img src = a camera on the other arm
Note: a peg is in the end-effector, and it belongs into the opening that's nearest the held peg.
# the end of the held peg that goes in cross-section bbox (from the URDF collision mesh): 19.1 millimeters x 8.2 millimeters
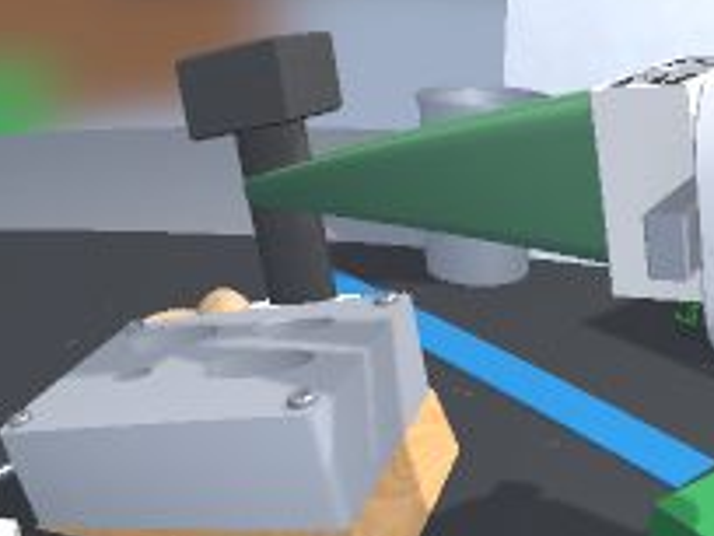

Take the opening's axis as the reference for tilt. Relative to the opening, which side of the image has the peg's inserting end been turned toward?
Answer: Left

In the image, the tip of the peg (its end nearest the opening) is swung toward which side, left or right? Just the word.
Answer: left

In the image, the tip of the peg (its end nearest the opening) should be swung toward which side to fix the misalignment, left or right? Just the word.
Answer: right

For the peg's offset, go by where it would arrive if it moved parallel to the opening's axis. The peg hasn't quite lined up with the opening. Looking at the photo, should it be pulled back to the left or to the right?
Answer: It should be pulled back to the left.

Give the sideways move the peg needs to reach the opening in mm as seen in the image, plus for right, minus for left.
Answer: -4.1 mm

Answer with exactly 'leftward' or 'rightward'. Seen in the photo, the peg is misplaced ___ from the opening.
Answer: rightward
